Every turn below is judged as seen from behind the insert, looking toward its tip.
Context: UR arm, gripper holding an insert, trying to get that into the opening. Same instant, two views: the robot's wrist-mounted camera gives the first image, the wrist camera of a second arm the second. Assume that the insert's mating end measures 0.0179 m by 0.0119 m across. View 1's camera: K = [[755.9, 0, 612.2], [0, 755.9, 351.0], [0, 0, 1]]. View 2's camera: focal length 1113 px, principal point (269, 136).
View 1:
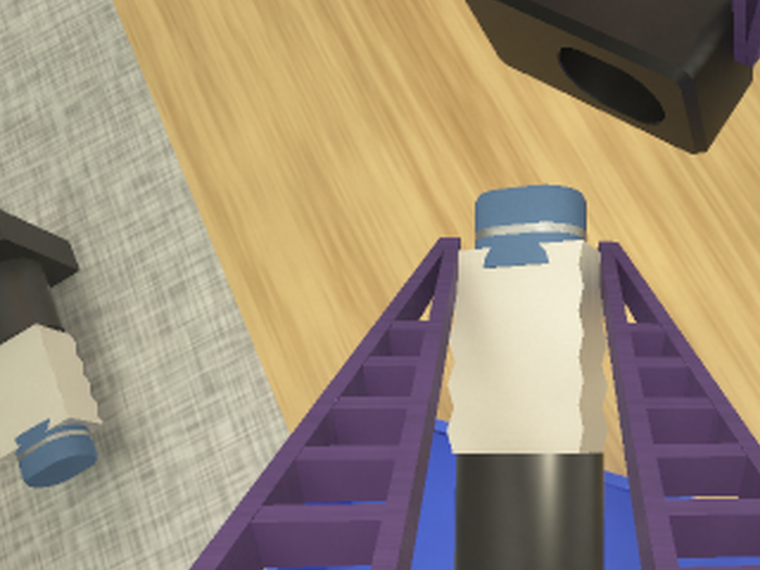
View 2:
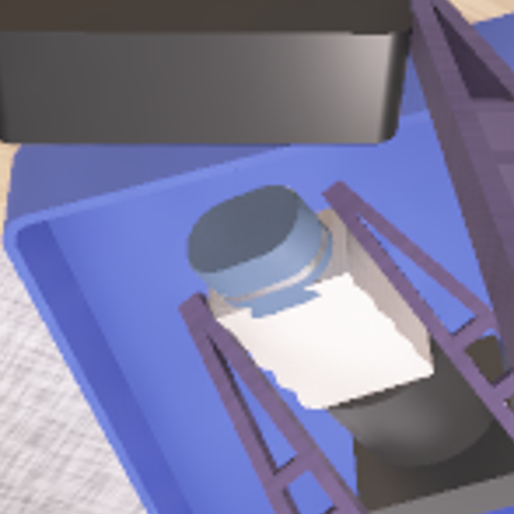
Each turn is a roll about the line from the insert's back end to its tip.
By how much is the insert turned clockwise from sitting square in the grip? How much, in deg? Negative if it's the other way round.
-23.5
